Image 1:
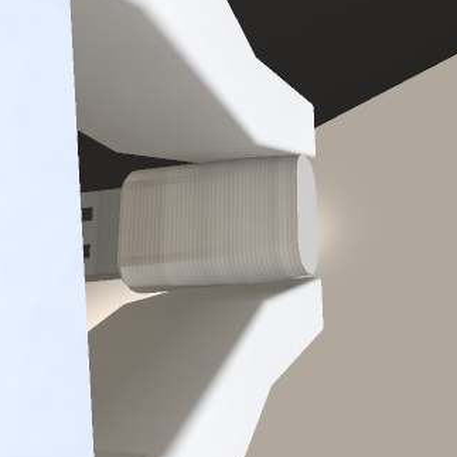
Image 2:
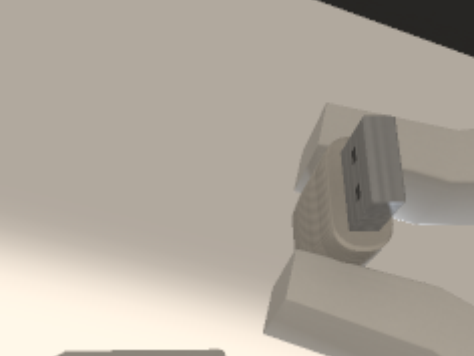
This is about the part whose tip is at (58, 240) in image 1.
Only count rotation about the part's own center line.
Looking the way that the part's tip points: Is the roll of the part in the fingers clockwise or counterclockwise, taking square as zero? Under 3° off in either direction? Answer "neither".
clockwise

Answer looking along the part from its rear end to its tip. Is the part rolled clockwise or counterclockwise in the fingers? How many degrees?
17° clockwise

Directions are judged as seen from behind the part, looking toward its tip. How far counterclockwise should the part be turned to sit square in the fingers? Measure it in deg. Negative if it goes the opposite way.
17

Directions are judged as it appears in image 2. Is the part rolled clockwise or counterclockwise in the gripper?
counterclockwise
